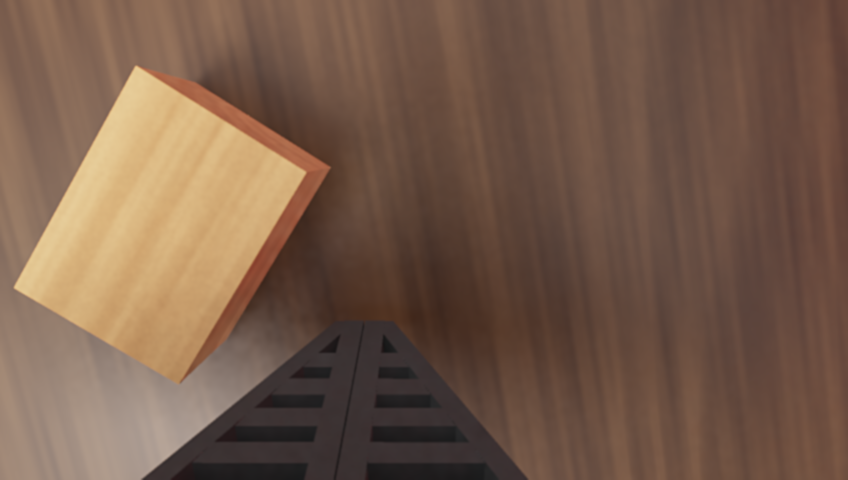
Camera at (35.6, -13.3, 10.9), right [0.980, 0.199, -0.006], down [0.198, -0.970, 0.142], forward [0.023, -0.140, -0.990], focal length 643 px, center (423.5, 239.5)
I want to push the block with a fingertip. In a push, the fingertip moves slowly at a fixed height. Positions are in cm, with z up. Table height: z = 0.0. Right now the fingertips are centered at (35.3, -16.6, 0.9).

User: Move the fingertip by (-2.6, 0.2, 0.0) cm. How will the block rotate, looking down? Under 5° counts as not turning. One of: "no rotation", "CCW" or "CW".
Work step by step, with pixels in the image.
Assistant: The push goes from (365, 344) to (210, 301).
In the image, it goes mostly left.
The center of mass is at (187, 221). Projected to the push's height, it's at (192, 220).
The push's line passes below the center of mass.
Pushing left, below the center of mass, turns it clockwise.
Answer: CW
